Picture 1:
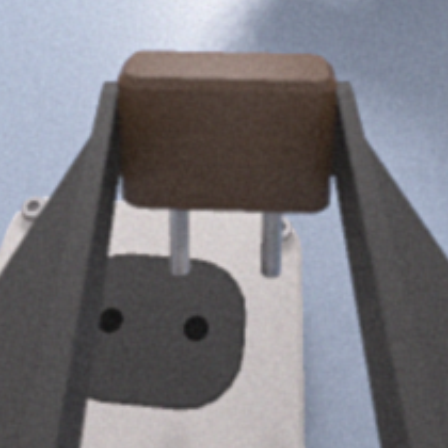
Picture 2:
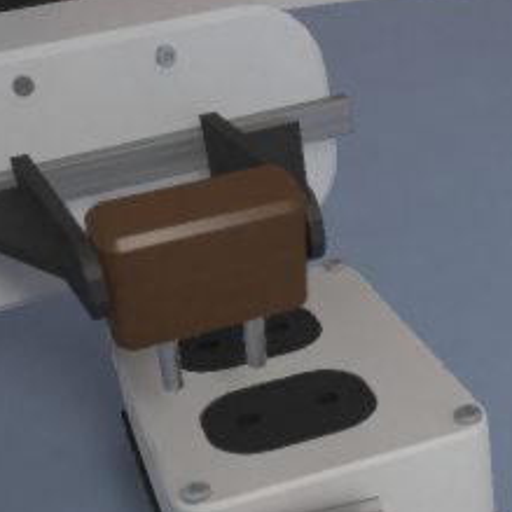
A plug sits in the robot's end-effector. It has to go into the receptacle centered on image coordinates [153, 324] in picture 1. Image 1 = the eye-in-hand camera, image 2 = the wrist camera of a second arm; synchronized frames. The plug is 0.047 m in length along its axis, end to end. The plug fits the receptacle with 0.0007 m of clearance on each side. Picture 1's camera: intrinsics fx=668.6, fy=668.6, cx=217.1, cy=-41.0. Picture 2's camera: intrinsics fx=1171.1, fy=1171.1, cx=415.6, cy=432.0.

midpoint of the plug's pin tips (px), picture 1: (225,271)
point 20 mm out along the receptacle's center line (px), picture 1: (147,272)
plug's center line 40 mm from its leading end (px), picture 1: (226,98)
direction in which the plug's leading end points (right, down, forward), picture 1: [-0.01, 0.96, 0.27]
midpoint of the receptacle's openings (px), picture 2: (288,408)
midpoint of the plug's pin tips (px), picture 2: (215,374)
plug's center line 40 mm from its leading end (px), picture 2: (198,230)
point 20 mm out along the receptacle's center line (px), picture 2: (274,332)
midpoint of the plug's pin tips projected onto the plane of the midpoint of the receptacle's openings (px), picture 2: (228,434)
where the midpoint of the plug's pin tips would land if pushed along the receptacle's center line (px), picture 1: (224,311)
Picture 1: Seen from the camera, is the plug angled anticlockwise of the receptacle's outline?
Yes
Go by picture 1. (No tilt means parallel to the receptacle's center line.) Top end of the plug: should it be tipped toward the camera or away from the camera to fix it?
toward
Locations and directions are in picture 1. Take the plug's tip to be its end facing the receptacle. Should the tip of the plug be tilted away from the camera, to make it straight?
Yes
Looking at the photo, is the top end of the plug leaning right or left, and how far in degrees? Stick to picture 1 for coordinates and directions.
Right, 1.8°
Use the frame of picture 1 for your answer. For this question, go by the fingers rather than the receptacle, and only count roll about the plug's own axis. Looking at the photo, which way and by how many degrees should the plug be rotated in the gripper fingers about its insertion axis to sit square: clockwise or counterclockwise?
counterclockwise, 2.6°
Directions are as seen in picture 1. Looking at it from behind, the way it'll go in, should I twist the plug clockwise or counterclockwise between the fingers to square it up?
counterclockwise
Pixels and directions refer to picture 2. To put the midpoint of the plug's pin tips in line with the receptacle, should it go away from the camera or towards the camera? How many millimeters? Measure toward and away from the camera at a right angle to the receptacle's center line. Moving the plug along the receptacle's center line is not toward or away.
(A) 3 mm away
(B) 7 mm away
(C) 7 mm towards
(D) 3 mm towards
B
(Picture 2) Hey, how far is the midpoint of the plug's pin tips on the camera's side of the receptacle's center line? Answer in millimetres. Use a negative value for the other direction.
7
